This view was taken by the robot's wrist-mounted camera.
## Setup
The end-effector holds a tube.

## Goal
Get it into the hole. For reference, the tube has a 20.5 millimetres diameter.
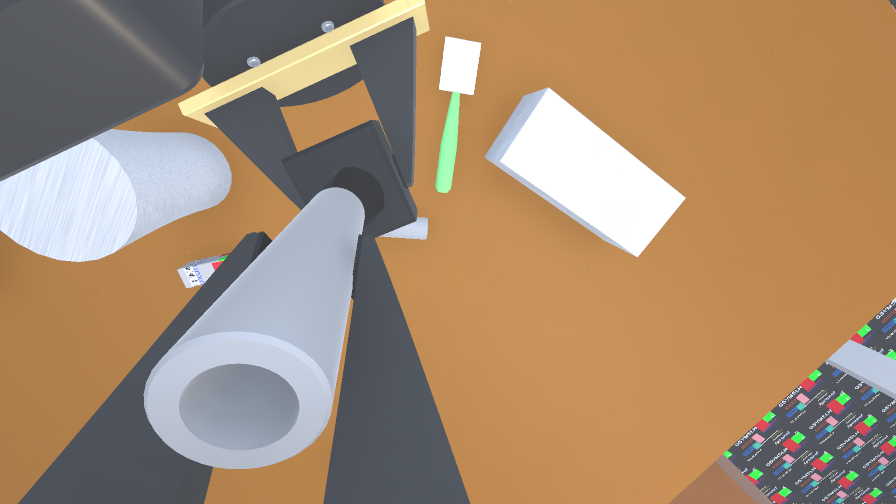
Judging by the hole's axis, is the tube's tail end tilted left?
no
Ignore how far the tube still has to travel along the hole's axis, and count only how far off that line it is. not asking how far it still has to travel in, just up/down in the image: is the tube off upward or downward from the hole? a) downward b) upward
a
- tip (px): (337, 214)
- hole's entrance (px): (353, 198)
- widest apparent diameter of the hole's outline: 64 px
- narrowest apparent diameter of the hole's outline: 59 px
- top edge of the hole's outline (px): (350, 167)
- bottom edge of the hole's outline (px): (356, 228)
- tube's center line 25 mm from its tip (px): (327, 233)
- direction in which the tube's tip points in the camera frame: [-0.17, -0.33, 0.93]
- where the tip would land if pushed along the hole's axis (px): (344, 206)
